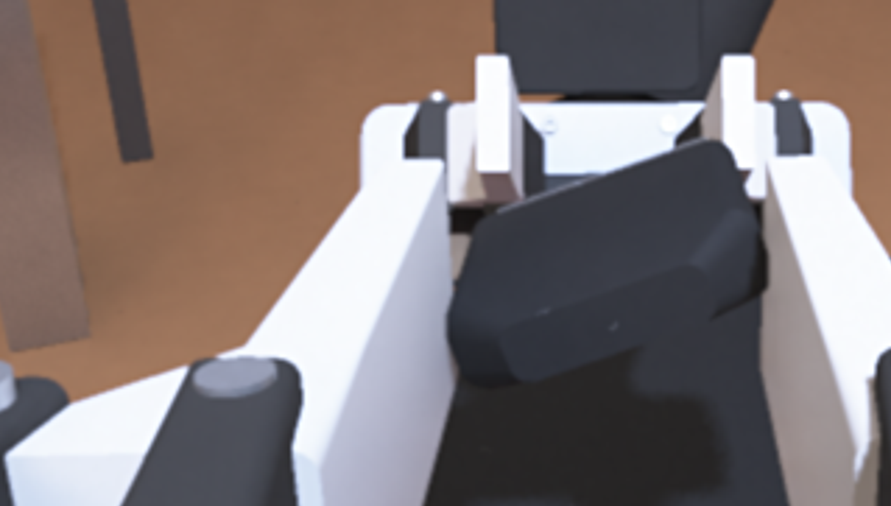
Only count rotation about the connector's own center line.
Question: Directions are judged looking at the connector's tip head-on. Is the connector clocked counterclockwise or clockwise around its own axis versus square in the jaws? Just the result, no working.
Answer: clockwise

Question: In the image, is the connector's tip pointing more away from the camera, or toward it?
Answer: away
